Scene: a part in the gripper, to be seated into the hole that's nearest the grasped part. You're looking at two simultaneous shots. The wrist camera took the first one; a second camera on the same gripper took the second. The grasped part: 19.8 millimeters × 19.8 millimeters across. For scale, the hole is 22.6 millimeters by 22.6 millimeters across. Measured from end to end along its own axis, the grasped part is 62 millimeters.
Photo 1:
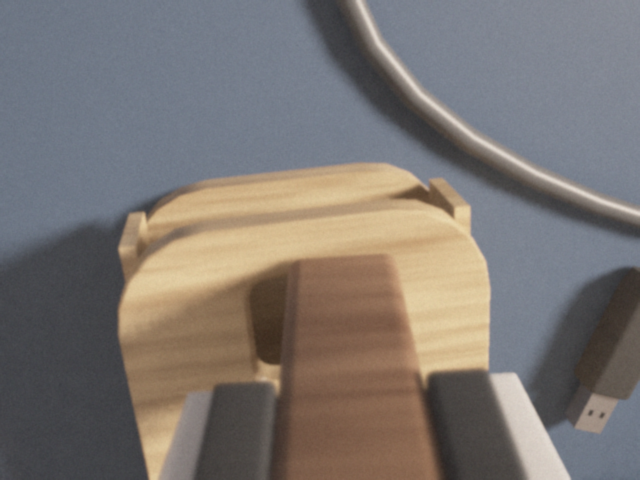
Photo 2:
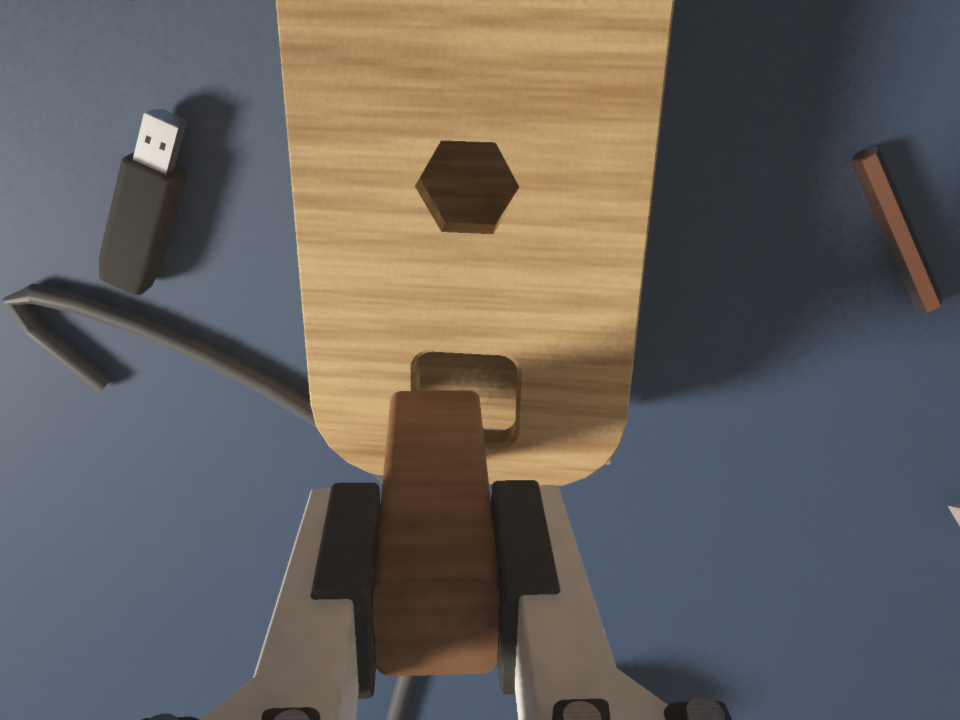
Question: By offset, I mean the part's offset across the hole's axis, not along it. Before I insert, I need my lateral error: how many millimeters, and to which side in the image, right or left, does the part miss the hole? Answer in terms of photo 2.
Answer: 5.1 mm, left
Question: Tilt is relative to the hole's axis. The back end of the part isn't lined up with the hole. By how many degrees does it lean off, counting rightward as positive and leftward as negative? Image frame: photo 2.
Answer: +8°
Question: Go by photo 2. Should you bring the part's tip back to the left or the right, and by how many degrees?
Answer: The right, 8°
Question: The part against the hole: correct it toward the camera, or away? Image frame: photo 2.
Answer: toward the camera
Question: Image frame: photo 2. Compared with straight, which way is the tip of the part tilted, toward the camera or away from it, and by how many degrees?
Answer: Away from the camera, 2°
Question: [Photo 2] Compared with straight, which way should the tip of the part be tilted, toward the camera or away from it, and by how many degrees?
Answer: Toward the camera, 2°
